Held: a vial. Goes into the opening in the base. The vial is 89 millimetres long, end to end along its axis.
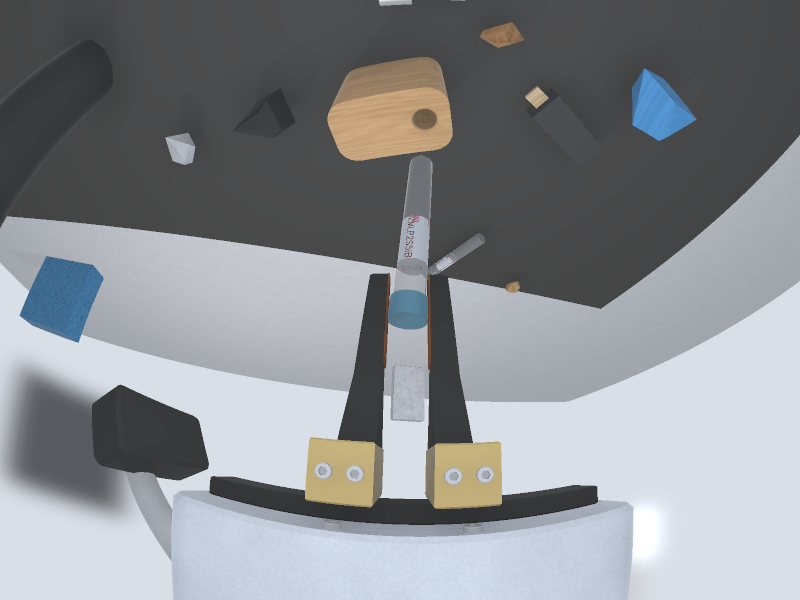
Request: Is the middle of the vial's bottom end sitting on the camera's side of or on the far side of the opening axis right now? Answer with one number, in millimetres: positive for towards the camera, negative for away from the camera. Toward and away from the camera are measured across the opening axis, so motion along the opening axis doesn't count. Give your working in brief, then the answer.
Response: Tip at x=421, y=163, opening at x=424, y=120
Gap along the axis ≈ 24.8 mm
Pushed straight in, it lands at x=420, y=139
Its miss has a component of 18.9 px away from the camera
Scale that way ≈ 1.49 px/mm
Offset = 18.9 / 1.49 = 12.7 mm
Final answer: -12.7

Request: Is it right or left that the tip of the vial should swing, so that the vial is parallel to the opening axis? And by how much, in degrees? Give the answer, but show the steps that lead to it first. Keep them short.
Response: Tip at x=421, y=163
50 mm back along its center line: x=415, y=235
If it were straight, that would be at x=422, y=235
The difference has a component of 7.9 px left
At about 2.45 px/mm, that's 7.9 / 2.45 = 3.2 mm
Its rear end leans asin(3.2 / 50) = 4° that way, so its tip points right
Final answer: Left, 4°

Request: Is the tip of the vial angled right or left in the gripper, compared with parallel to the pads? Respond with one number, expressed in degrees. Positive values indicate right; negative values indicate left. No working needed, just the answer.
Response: 4

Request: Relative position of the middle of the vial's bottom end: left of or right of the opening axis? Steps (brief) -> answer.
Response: Tip at x=421, y=163, opening at x=424, y=120
Gap along the axis ≈ 24.8 mm
Pushed straight in, it lands at x=420, y=139
Its miss has a component of 5.2 px left
Scale that way ≈ 1.8 px/mm
Offset = 5.2 / 1.8 = 2.9 mm
Final answer: Left

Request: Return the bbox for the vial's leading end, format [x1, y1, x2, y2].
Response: [411, 155, 431, 171]

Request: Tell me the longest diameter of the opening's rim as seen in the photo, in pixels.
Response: 24 px

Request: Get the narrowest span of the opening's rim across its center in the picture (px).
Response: 20 px

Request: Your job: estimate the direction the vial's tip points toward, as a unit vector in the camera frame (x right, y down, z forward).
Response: [0.09, -0.87, 0.49]
